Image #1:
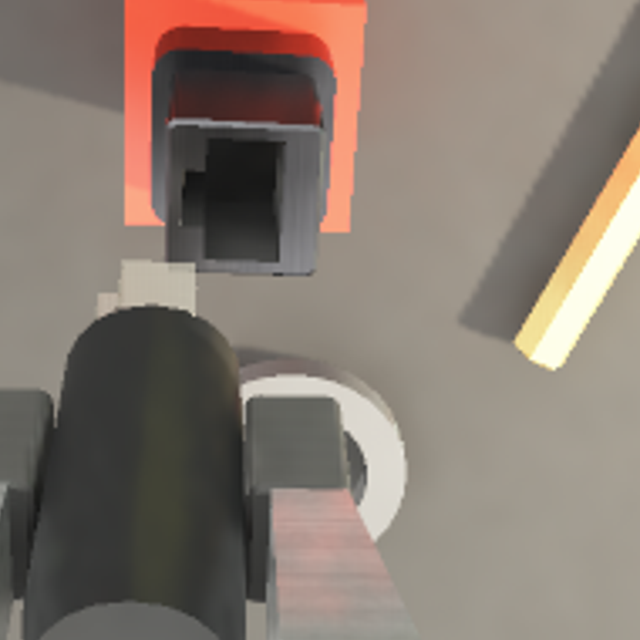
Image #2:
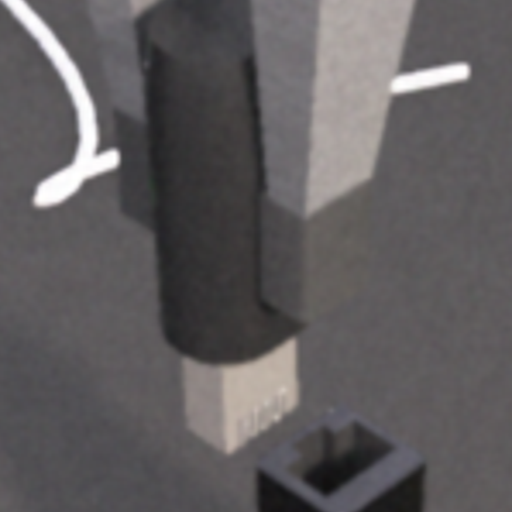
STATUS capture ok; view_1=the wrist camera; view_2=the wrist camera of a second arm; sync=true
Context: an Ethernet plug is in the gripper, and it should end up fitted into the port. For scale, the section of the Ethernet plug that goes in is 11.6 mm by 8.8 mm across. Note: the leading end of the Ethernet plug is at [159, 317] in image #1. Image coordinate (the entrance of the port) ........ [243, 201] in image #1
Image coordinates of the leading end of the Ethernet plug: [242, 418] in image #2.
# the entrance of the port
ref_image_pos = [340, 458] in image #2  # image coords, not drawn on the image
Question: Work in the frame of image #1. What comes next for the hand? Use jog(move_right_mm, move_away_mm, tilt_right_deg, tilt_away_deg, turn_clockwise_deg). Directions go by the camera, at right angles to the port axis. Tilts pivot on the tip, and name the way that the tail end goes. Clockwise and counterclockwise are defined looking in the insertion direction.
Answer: jog(7.5, -9.0, 0, -1, 1)
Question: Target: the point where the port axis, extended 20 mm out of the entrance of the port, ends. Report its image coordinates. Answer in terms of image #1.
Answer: [246, 291]
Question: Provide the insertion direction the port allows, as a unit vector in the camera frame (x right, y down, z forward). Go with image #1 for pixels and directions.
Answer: [-0.08, -0.49, 0.87]
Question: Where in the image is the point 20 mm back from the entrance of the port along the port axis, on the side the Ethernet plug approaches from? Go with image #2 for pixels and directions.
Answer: [342, 327]
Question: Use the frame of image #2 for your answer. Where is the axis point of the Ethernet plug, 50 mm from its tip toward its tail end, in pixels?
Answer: [226, 51]
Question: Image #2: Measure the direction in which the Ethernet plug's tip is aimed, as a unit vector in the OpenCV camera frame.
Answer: [0.05, 0.64, 0.77]
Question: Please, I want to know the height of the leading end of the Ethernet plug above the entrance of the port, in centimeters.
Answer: 0.74 cm
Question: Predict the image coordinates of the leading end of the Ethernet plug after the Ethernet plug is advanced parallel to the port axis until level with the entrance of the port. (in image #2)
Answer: [243, 464]
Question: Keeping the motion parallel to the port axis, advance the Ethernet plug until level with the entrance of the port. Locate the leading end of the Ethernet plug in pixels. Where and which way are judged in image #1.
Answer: [162, 284]
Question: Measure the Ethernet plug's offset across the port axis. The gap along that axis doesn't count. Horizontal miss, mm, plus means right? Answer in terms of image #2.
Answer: -11.6 mm
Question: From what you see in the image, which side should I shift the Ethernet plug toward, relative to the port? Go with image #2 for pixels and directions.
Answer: The right
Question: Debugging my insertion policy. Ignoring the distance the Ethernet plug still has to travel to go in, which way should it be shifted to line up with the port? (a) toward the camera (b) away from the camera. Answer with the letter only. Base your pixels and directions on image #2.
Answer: b
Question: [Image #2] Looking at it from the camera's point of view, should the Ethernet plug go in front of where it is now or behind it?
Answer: behind
